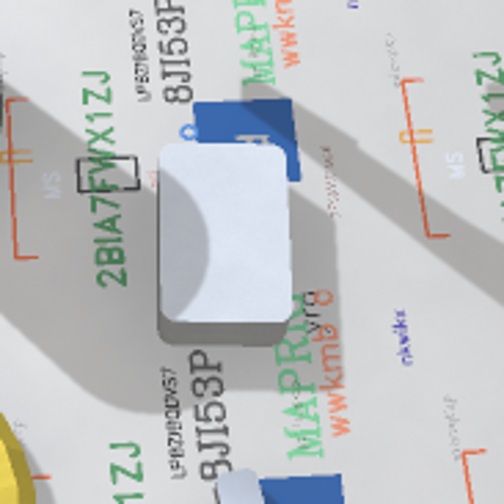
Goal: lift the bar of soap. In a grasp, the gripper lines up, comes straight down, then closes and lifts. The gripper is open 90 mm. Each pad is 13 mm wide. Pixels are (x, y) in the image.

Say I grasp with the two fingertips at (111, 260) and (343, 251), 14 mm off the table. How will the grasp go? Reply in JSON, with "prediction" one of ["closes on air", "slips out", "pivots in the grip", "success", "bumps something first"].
{"prediction": "success"}
